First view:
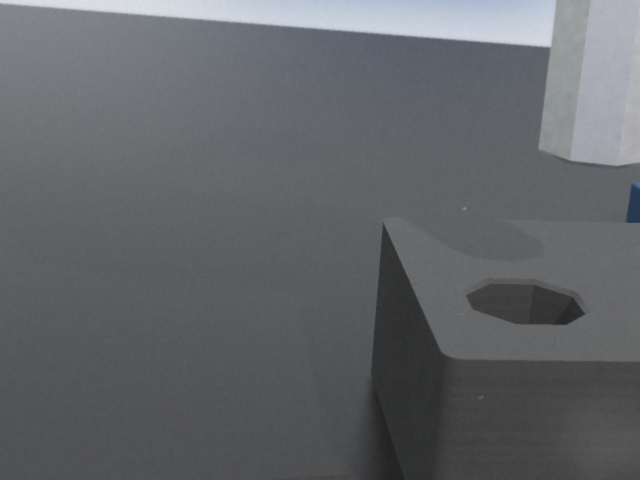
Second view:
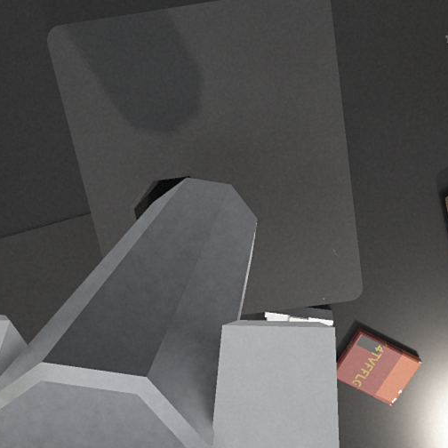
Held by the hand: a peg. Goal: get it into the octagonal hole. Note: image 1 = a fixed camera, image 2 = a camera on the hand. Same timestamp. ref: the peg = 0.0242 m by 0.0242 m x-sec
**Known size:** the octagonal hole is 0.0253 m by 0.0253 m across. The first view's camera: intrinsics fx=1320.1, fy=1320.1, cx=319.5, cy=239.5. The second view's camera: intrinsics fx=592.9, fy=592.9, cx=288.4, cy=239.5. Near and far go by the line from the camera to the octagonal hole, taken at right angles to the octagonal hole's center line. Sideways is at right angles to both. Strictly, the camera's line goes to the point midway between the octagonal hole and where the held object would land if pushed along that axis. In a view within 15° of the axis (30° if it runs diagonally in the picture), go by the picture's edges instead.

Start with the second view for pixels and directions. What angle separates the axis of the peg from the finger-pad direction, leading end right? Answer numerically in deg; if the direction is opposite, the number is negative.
0.0

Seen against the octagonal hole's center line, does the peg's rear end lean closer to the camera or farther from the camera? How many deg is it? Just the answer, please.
0.0°

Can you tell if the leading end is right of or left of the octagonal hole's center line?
right

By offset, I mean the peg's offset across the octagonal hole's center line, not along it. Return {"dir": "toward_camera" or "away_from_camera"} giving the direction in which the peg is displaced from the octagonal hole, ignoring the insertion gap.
{"dir": "toward_camera"}

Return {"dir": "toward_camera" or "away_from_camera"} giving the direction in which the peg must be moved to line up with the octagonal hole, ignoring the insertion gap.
{"dir": "away_from_camera"}
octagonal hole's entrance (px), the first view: x=525, y=300
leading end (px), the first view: x=593, y=154
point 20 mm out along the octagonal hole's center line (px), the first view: x=535, y=217
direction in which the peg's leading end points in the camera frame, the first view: [-0.06, 0.94, 0.33]
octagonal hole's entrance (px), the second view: x=179, y=221
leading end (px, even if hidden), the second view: x=203, y=229
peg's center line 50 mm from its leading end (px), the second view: x=157, y=326
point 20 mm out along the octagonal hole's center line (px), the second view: x=165, y=243
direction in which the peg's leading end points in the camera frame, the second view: [0.01, -0.32, 0.95]
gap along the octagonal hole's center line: 33.2 mm
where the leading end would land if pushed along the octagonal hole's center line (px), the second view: x=220, y=195
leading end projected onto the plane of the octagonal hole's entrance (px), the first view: x=574, y=291
